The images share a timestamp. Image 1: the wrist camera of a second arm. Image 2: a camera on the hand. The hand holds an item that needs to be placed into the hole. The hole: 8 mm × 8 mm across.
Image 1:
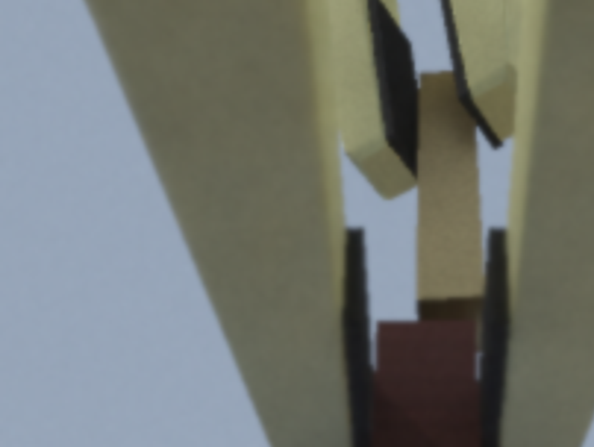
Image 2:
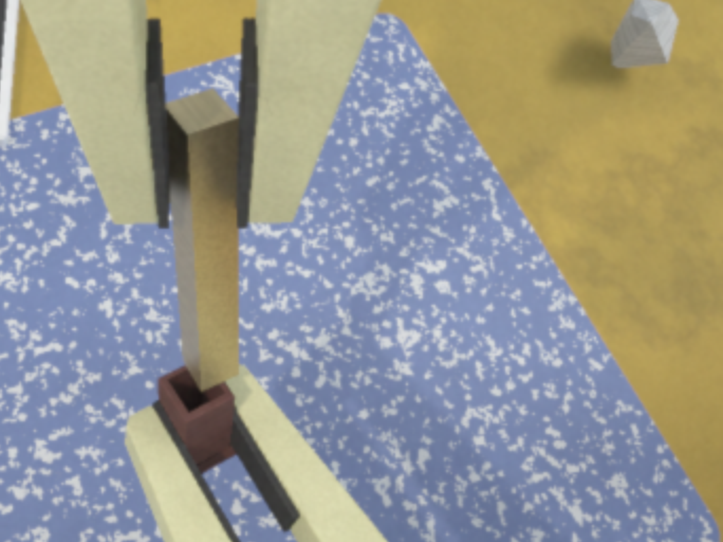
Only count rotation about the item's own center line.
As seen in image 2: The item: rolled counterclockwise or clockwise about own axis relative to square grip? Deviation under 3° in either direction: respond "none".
counterclockwise
